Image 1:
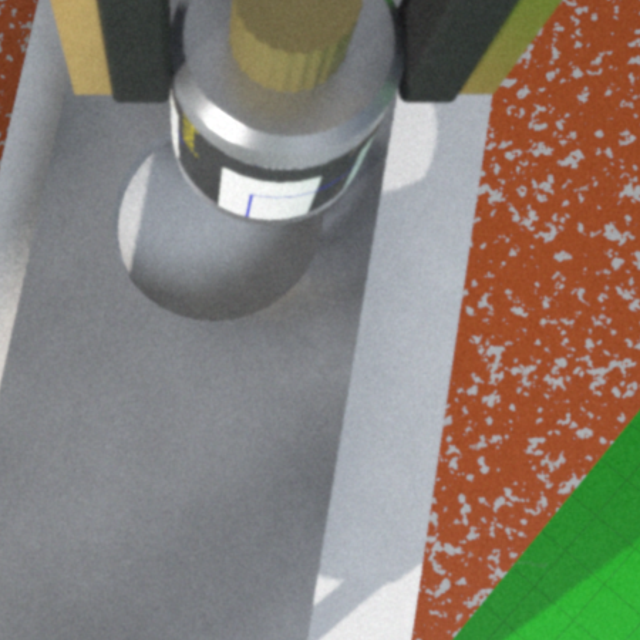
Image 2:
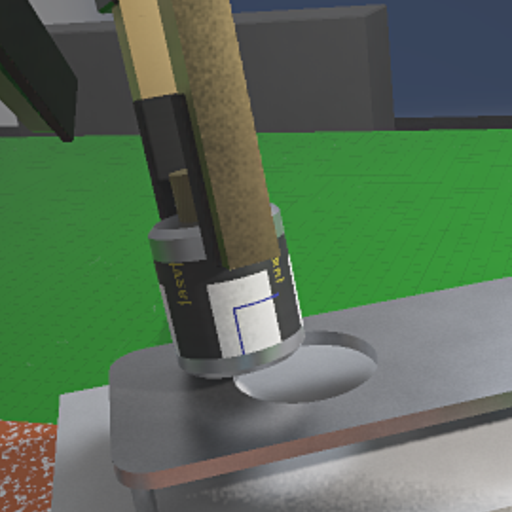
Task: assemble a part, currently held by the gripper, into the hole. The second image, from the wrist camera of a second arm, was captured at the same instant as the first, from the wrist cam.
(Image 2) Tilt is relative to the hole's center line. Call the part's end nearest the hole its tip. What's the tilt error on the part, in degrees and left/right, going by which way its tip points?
4° right
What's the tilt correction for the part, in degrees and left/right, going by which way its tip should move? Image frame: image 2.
4° left
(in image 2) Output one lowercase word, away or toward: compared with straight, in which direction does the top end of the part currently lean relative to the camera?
away
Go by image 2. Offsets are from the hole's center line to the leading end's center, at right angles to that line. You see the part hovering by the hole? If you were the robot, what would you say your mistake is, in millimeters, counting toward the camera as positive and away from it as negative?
-5.0 mm
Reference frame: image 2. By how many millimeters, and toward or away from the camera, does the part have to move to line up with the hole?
5.0 mm toward the camera.
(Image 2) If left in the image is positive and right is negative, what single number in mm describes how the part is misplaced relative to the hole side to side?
+15.9 mm
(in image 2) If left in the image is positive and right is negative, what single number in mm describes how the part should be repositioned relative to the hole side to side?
-15.9 mm
